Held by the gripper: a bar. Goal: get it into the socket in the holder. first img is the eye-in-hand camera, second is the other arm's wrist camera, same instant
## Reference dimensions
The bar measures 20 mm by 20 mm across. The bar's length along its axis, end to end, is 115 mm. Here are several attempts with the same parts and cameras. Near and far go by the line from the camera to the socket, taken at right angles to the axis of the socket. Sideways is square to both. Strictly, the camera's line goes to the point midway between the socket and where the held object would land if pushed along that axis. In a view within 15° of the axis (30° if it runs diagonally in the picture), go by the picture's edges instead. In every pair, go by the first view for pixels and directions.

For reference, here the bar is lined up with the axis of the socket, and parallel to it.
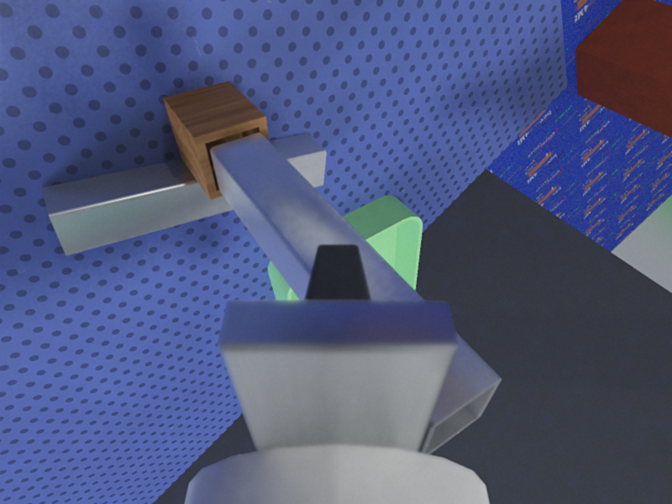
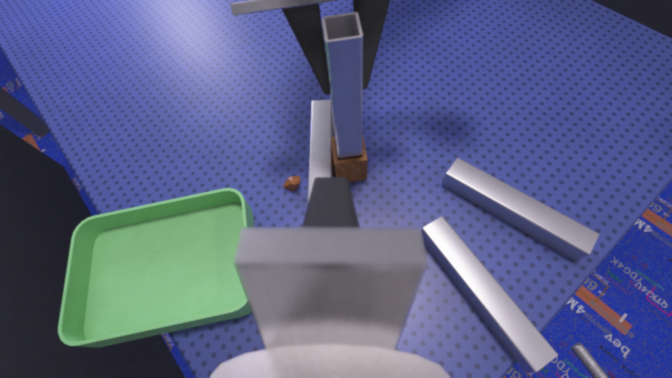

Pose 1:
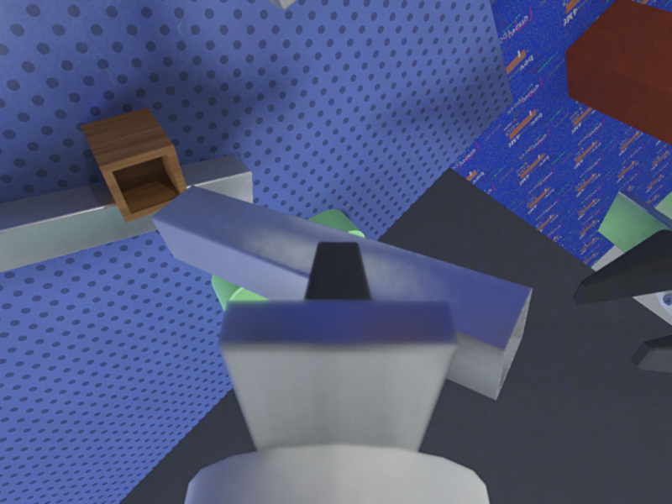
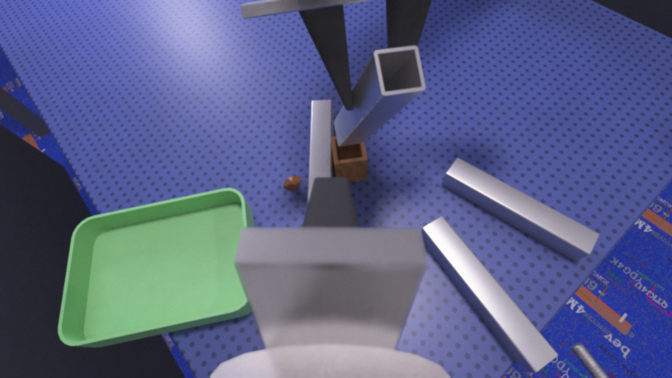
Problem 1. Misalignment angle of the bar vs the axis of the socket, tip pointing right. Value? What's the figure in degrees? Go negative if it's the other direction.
-25
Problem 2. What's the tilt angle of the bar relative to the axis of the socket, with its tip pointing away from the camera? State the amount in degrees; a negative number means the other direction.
7
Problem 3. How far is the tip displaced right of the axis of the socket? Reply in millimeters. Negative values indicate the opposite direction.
4.6
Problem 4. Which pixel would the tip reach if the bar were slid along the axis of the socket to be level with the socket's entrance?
(160, 180)

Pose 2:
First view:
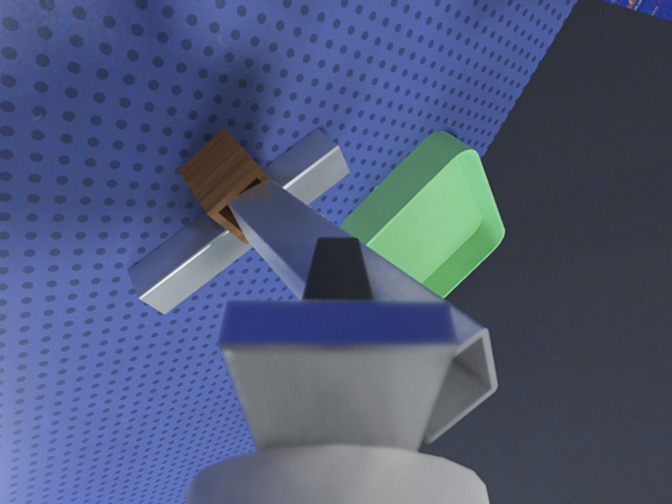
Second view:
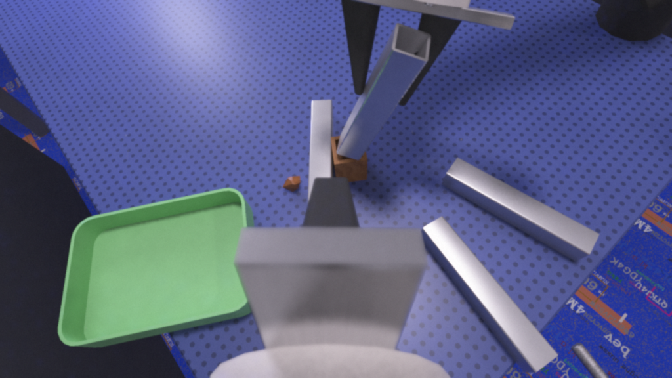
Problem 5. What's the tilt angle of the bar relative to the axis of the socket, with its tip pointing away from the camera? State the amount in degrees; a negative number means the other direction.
18
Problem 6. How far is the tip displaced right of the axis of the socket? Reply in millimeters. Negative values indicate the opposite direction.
1.8
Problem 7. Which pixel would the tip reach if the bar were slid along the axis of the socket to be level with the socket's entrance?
(253, 203)

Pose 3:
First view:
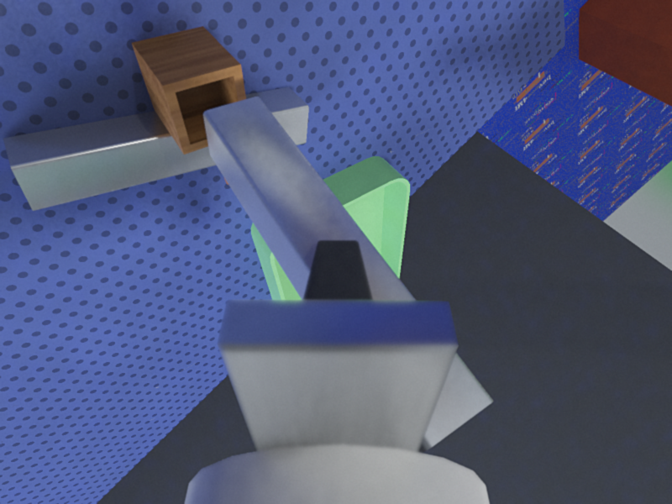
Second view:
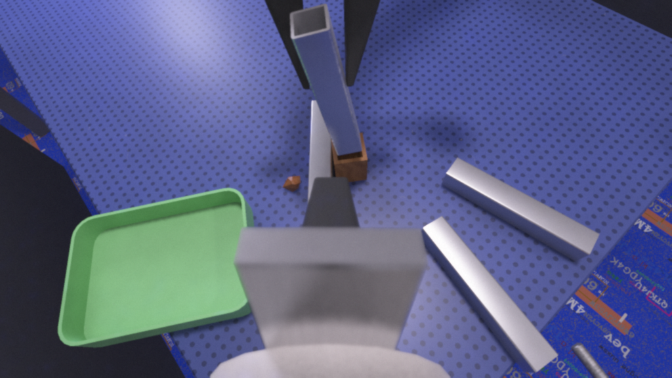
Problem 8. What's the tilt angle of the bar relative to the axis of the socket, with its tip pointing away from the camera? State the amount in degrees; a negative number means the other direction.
-7
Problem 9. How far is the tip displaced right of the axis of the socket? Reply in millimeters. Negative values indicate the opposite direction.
2.7
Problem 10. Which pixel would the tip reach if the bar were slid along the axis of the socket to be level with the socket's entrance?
(219, 109)

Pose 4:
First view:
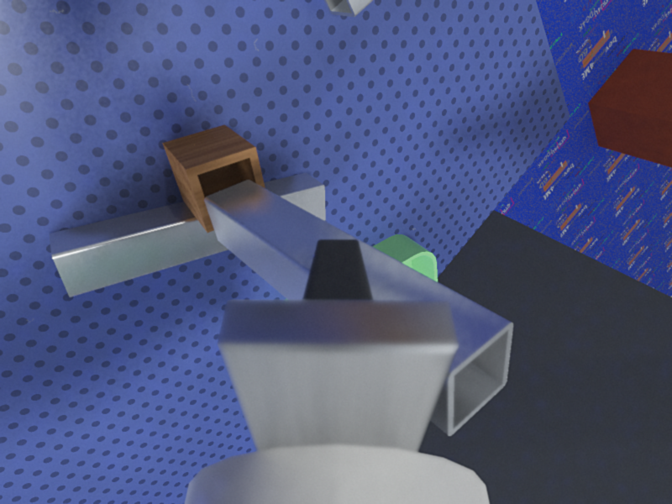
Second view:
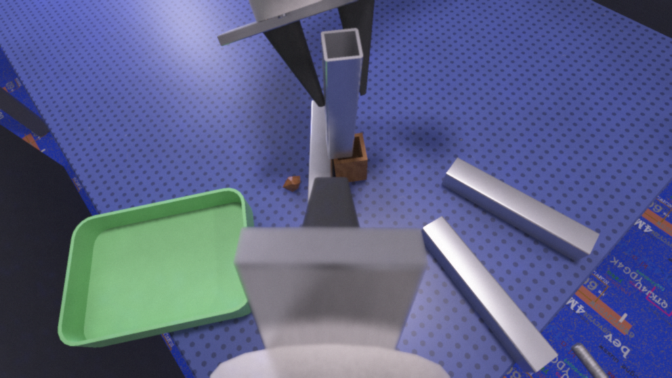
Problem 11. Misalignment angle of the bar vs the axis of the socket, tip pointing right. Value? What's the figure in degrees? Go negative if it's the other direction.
-6
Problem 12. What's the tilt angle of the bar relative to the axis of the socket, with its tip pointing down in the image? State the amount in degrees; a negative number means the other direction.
4
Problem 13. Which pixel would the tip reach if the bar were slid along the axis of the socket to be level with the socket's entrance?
(233, 209)

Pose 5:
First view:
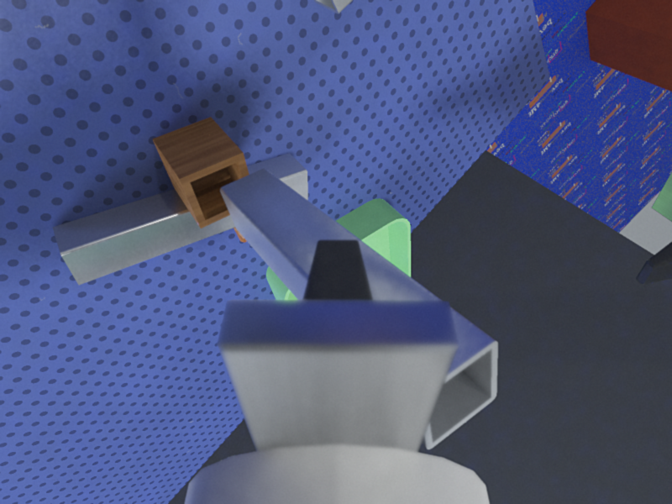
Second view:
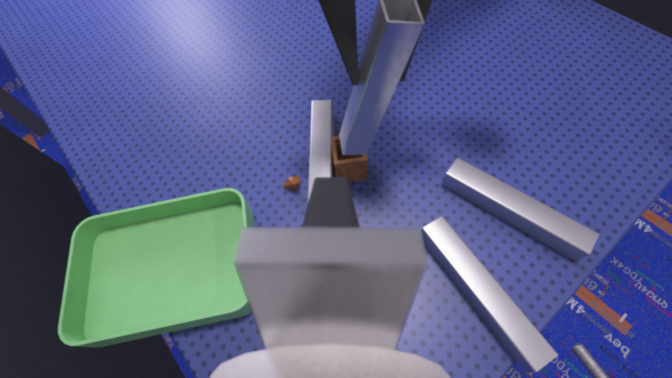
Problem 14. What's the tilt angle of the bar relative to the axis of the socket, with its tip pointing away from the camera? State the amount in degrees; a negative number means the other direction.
13
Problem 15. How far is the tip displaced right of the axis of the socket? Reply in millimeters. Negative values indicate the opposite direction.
7.6
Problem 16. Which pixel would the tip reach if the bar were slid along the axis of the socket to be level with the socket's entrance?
(234, 179)
